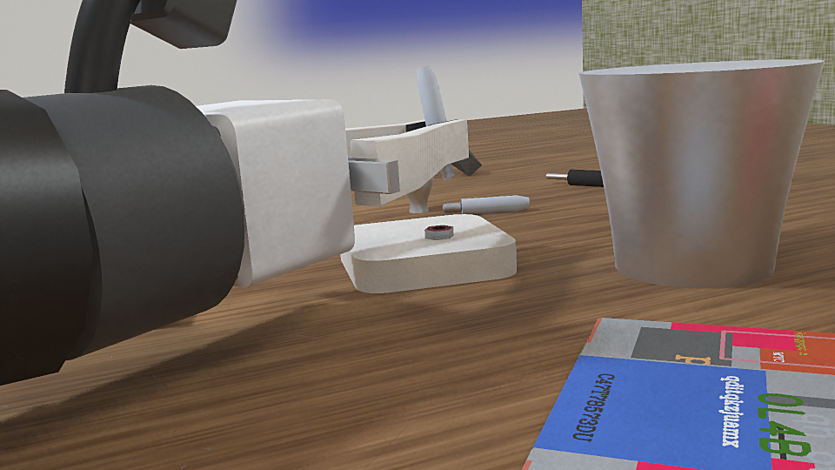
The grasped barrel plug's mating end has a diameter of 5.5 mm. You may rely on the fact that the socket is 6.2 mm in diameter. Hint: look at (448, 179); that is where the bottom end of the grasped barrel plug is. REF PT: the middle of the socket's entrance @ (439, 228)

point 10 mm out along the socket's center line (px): (437, 206)
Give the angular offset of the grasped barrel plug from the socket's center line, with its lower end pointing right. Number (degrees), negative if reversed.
9
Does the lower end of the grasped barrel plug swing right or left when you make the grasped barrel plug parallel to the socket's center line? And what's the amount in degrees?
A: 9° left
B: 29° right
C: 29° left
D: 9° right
A
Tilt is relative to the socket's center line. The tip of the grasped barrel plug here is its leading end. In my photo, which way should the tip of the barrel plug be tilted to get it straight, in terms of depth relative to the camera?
Away from the camera
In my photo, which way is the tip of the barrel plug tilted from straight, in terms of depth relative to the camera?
Toward the camera
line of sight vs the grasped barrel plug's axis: 88°
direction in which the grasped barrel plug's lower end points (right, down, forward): [0.22, 0.97, 0.09]
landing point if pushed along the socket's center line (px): (451, 224)
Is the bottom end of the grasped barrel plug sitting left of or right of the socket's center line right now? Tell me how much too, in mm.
right, 6 mm
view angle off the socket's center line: 77°
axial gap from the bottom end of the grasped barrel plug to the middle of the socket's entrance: 21 mm
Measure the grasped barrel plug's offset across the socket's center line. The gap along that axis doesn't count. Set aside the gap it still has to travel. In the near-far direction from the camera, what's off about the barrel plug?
It's too far from the camera.
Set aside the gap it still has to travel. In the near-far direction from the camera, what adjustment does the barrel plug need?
Move it nearer the camera.
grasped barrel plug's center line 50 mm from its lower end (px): (424, 68)
